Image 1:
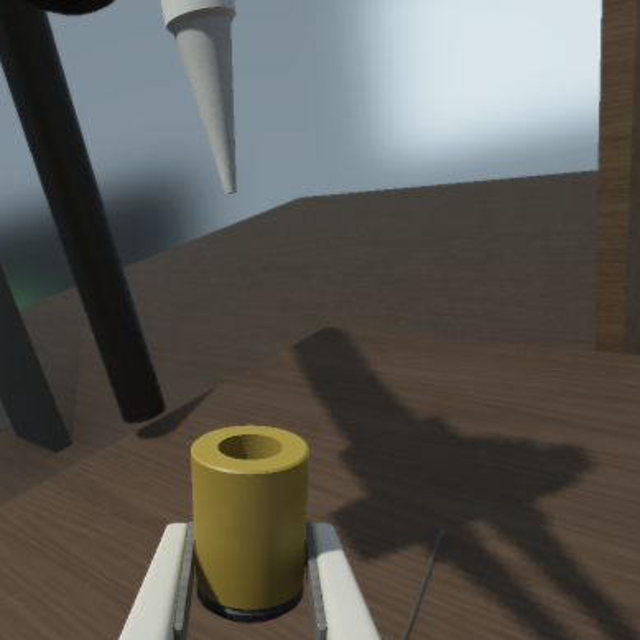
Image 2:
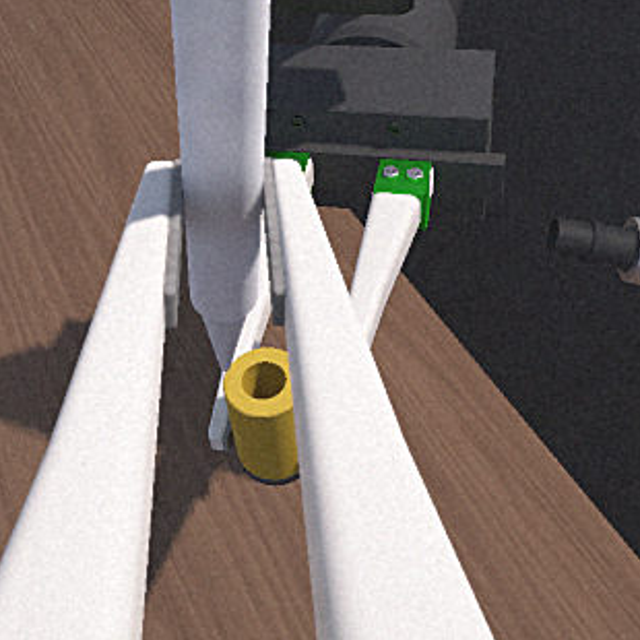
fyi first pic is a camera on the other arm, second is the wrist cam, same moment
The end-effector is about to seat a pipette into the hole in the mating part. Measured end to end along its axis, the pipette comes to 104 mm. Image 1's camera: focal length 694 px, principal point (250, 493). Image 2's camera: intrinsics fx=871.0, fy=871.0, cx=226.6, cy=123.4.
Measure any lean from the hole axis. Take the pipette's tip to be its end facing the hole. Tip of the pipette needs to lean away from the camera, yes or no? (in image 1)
Yes
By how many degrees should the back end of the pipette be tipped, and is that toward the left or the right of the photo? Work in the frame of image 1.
10°, toward the right.
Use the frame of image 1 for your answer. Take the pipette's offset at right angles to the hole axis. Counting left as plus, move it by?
-3 mm
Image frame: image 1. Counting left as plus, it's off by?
3 mm
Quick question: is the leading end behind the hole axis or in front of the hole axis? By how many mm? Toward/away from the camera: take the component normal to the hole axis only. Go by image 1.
26 mm behind
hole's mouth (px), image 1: (250, 446)
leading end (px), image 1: (231, 193)
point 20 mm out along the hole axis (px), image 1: (250, 332)
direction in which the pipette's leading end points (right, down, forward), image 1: [0.18, 0.93, 0.32]
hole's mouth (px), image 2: (263, 380)
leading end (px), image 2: (225, 366)
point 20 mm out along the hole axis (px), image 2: (253, 327)
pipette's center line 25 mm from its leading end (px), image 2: (224, 299)
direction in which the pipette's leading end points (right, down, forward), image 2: [0.01, 0.69, 0.73]
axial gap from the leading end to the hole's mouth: 39 mm
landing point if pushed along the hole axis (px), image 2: (249, 476)
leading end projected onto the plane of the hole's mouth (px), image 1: (233, 397)
